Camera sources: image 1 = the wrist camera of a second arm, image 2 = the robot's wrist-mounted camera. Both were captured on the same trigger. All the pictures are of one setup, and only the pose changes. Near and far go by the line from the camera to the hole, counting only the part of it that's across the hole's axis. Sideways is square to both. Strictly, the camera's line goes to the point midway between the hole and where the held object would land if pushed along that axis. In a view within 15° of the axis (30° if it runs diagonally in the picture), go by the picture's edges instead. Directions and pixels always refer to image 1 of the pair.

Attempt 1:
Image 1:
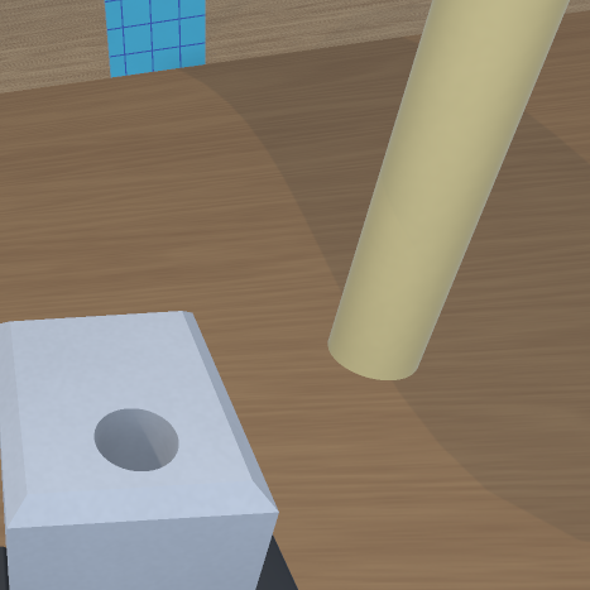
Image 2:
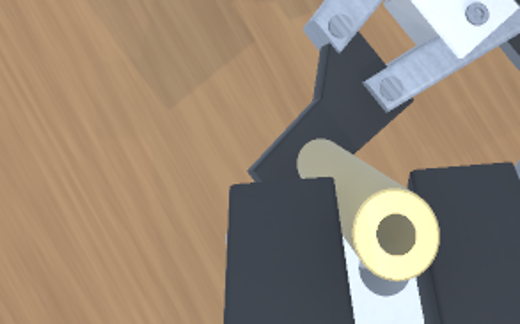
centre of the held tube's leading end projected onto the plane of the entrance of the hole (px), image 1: (341, 440)

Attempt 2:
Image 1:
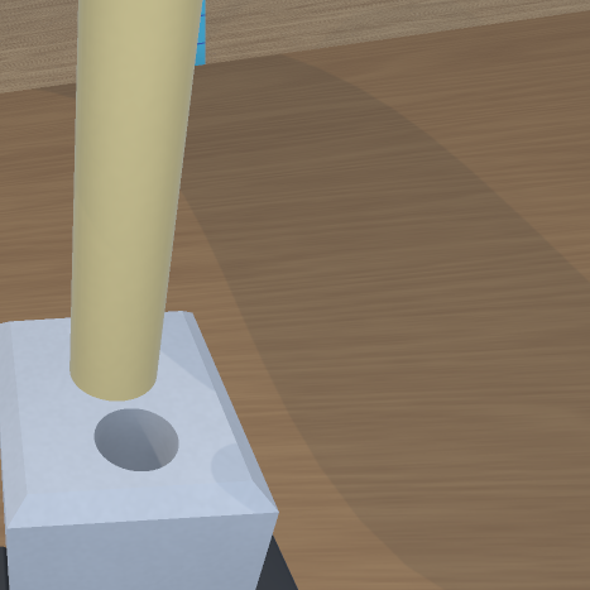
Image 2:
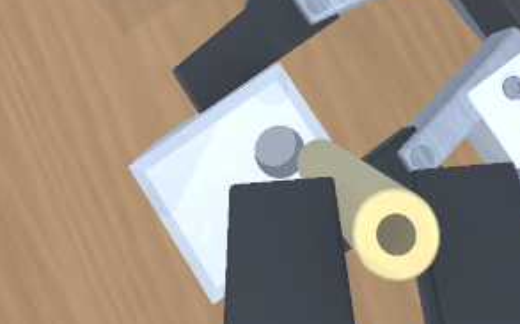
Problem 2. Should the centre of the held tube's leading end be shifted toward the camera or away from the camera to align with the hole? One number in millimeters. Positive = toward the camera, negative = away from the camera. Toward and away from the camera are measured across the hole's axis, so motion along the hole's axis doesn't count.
-4.9
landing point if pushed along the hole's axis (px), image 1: (105, 473)

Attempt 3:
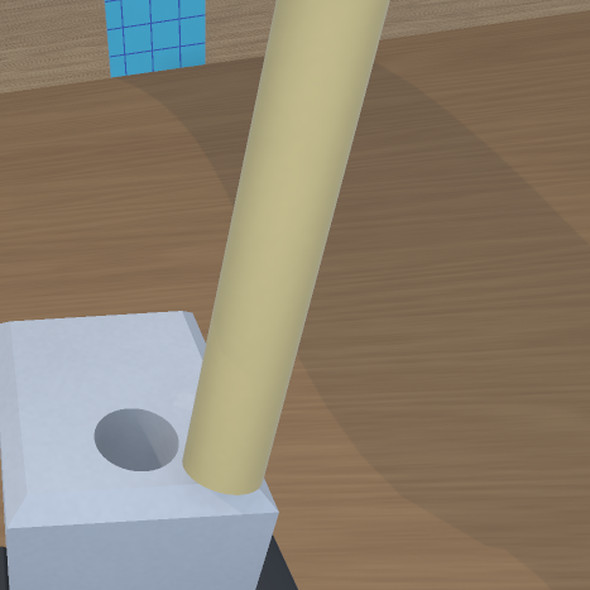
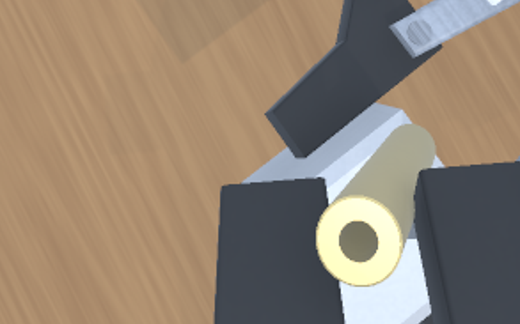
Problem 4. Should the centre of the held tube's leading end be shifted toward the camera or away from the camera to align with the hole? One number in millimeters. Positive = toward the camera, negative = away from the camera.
-2.5
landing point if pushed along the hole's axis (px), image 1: (220, 476)

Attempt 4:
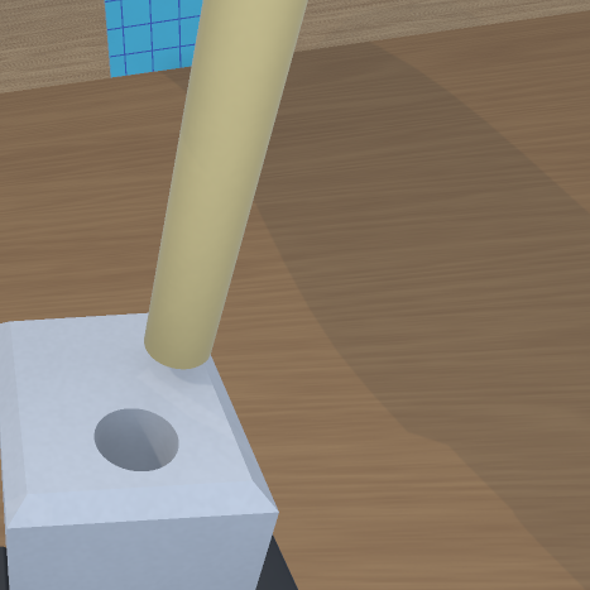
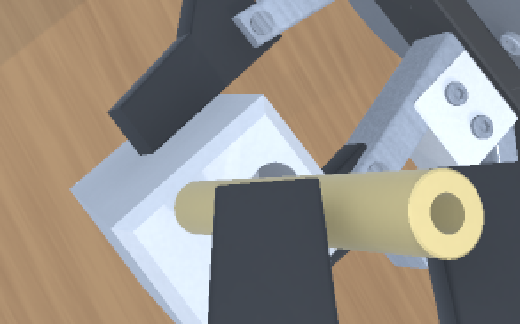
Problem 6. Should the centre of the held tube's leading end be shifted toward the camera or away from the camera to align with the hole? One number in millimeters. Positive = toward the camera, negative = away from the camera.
+12.1
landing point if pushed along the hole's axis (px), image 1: (174, 362)

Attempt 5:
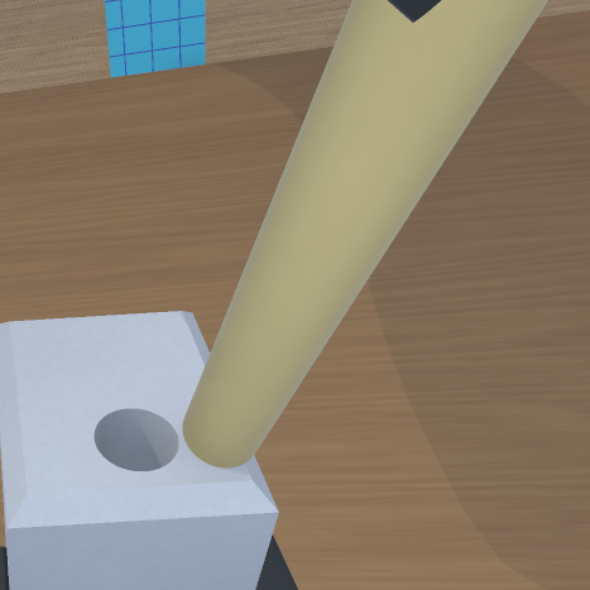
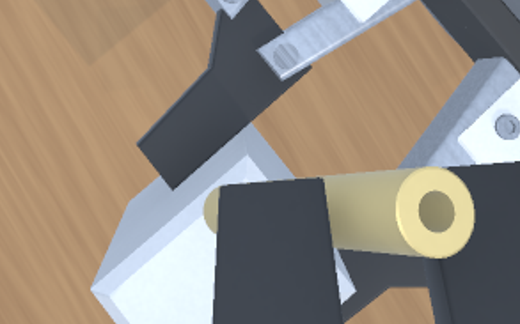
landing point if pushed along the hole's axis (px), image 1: (218, 441)
